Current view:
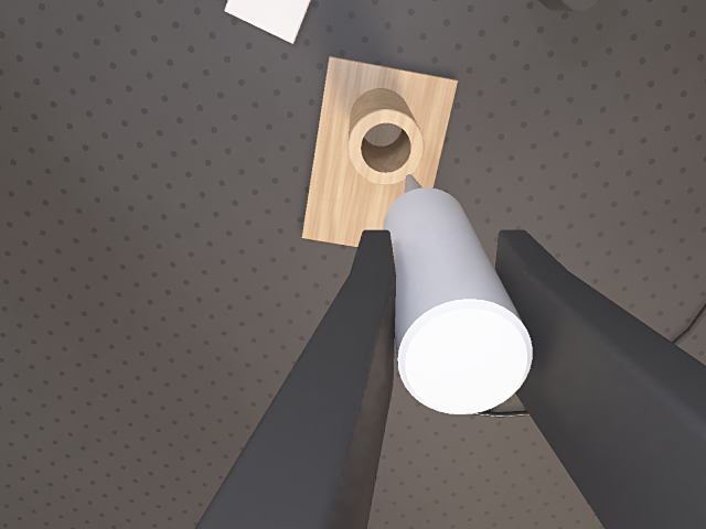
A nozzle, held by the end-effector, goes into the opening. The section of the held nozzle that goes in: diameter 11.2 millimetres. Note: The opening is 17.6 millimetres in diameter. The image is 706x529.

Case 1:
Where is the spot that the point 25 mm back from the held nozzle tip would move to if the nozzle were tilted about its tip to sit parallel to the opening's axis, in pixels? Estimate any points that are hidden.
(416, 201)
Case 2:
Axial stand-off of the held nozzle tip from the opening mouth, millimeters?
Hard to tell from nearly end-on: probably 12 to 35 mm. A look from the side would help.
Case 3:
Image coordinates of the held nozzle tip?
(409, 177)
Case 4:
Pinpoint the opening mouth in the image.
(385, 148)
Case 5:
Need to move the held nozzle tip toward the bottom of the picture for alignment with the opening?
no
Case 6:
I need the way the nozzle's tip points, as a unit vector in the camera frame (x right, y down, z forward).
[0.00, -0.38, 0.92]
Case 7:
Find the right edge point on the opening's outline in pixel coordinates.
(411, 148)
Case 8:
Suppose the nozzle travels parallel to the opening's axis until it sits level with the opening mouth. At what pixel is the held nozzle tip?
(402, 155)
